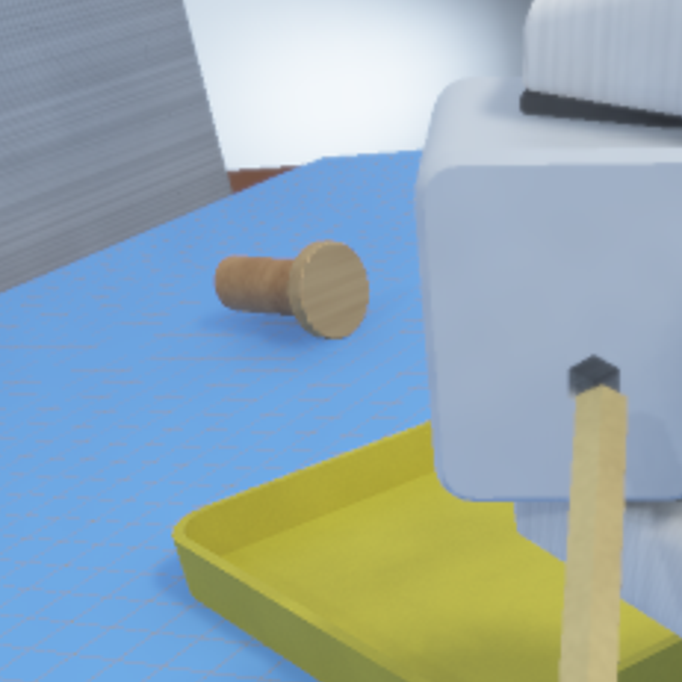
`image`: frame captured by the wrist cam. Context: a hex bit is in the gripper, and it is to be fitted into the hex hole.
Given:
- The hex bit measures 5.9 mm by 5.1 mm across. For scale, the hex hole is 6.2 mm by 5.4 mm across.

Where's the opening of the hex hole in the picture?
(593, 383)
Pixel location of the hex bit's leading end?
(601, 404)
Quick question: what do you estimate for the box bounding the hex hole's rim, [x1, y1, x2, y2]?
[567, 356, 619, 410]
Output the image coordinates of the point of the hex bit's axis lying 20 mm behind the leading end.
(594, 566)
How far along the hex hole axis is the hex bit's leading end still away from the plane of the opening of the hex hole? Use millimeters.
6.7 mm
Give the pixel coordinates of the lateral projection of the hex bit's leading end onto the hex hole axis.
(594, 413)
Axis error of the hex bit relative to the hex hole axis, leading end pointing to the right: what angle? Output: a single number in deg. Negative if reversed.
3.1
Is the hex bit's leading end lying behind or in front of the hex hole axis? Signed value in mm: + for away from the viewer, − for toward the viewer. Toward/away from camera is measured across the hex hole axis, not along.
-1.0
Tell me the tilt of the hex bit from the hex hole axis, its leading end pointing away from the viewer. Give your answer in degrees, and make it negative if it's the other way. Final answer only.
-20.0
